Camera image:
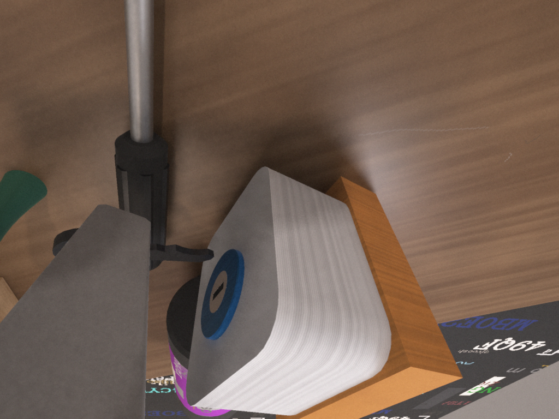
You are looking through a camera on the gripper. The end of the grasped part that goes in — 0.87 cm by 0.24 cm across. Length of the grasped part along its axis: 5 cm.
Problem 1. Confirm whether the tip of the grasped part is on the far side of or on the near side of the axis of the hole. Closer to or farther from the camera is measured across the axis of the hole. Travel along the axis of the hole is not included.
far side
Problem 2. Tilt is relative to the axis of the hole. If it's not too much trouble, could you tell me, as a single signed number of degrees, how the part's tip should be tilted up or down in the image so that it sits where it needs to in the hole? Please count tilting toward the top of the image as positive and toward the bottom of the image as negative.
-12°
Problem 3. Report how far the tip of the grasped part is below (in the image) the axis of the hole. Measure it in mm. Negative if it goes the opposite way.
-11.8
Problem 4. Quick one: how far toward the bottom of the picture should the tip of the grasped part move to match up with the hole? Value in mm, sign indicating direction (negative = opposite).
+11.8
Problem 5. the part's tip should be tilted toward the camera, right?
yes
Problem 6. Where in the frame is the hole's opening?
x=218, y=291
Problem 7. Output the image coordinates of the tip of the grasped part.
x=212, y=255
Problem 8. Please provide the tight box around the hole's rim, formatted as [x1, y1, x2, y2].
[212, 281, 223, 301]
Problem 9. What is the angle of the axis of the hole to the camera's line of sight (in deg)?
72
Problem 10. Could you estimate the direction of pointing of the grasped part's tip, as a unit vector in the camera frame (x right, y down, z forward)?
[0.79, 0.15, 0.60]
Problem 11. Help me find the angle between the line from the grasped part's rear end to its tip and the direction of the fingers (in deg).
75
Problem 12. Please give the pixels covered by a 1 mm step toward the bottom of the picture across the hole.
3.0
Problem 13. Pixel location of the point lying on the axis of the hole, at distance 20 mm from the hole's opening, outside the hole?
x=160, y=276
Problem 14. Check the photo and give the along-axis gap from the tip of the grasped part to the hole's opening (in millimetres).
3.6
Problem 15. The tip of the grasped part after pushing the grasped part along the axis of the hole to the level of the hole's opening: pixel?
x=220, y=257
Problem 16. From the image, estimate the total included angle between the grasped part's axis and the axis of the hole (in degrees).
17
